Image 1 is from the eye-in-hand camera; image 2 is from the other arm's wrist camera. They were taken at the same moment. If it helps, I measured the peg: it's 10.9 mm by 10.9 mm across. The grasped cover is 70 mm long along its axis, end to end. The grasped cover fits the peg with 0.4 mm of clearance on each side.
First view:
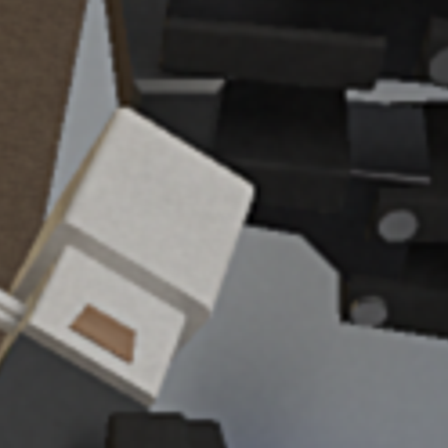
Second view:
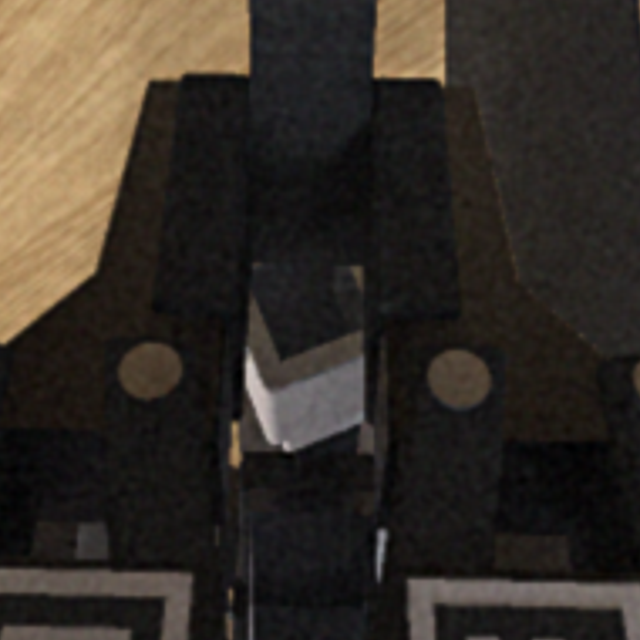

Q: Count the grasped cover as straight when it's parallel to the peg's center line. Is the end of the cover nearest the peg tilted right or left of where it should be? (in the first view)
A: right

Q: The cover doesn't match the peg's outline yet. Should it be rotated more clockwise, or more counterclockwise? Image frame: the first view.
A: It should be rotated more counterclockwise.

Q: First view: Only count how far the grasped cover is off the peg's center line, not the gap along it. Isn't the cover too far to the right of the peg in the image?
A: No

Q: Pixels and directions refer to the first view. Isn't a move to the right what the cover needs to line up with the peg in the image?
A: Yes

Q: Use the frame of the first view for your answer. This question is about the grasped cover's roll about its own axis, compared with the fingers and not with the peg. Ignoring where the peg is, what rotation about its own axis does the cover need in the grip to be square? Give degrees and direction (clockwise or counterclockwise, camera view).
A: 23° counterclockwise

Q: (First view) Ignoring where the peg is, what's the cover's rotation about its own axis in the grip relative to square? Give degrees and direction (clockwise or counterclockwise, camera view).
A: 23° clockwise

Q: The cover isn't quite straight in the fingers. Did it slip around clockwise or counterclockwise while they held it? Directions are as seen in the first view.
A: It slipped around clockwise, 23 degrees.
